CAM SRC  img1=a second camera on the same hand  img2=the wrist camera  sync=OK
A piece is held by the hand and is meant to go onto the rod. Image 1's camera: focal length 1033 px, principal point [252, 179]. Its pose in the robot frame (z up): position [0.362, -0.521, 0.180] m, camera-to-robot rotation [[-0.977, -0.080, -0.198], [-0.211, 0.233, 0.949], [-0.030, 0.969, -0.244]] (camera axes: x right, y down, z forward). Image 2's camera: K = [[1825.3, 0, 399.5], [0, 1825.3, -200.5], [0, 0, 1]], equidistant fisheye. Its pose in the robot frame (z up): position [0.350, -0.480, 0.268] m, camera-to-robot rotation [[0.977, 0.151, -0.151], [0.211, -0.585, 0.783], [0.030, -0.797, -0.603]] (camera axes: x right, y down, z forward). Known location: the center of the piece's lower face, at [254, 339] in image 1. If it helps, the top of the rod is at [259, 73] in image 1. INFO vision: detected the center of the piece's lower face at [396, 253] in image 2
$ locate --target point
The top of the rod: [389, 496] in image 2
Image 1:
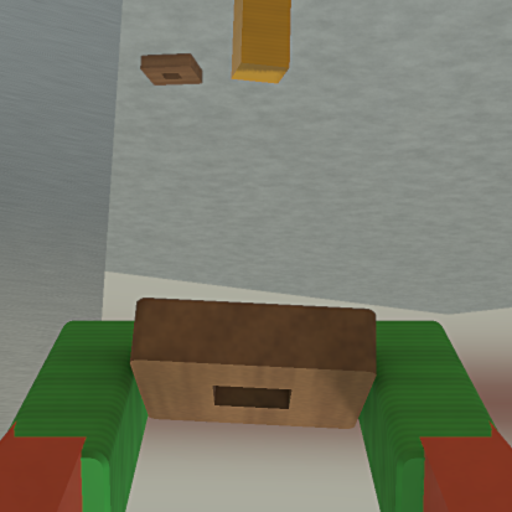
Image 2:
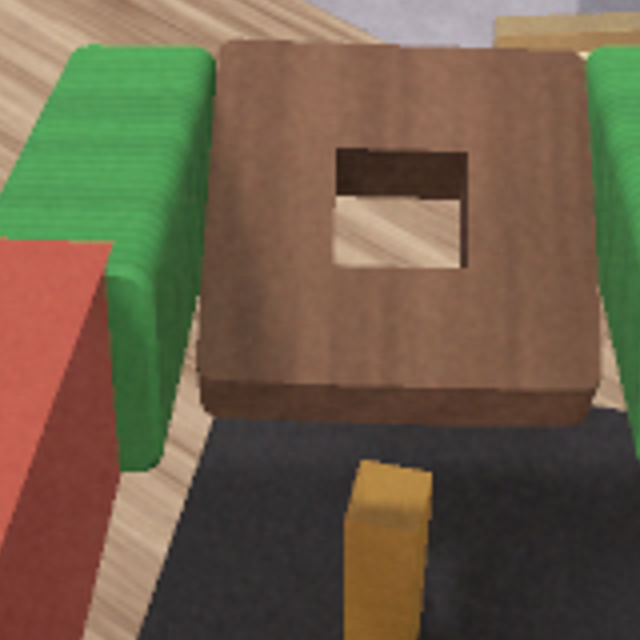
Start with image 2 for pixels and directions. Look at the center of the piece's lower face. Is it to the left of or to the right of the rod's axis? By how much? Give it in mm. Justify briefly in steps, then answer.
Leading end at [396, 253], rod at [389, 496]
Gap along the axis ≈ 32.8 mm
Pushed straight on, it lands at [385, 497]
Its miss has a component of 4.1 px to the left
Scale that way ≈ 12.18 px/mm
Offset = 4.1 / 12.18 = 0.3 mm
Answer: 0.3 mm left
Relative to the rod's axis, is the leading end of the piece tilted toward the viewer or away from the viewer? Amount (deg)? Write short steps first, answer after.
Leading end at [396, 253]
10 mm back along its center line: [404, 185]
If it were straight, that would be at [401, 158]
The difference has a component of 24.7 px toward the viewer
At about 11.6 px/mm, that's 24.7 / 11.6 = 2.1 mm
Its back end leans asin(2.1 / 10) = 12° that way, so its leading end points away from the viewer
Answer: 12° away
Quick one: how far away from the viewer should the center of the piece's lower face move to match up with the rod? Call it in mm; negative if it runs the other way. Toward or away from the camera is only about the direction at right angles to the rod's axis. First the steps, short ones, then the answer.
Image 2: leading end at [396, 253], rod at [389, 496]
Image 1: leading end at [254, 339], rod at [259, 73]
Let g be the gap along the axis, d the offset away from image 2's camera, and s the offset to the right in image 2
s ≈ -0.3 mm
In image 2 it looks 16.8 mm out along the axis: 0.52 g + 0.86 d = 16.8
In image 1 it looks 30.7 mm out along the axis: 0.94 g + 0.34 d - 0.01 s = 30.7
Solving: g = 32.8 mm, d = -0.3 mm
Answer: 0.3
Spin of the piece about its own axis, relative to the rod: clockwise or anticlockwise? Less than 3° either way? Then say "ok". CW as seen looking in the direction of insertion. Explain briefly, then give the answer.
Across its leading end, its midline runs from [211, 246] to [580, 257]
Matched to the rod, that would run from [217, 212] to [578, 292]
So it's rolled about 12° anticlockwise
Answer: Anticlockwise
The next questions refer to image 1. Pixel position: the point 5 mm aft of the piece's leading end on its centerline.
[252, 381]
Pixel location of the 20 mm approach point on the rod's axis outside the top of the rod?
[255, 231]
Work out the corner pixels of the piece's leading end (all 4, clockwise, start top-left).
[135, 295], [377, 308], [353, 375], [153, 364]
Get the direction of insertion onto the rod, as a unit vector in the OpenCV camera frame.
[0.03, -0.97, 0.24]
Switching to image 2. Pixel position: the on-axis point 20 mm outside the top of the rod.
[396, 358]
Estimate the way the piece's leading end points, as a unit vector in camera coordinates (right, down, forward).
[-0.05, 0.65, 0.76]
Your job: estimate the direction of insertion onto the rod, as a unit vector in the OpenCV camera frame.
[-0.03, 0.80, 0.60]
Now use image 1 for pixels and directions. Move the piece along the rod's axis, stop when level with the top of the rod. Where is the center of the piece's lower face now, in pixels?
[262, 73]
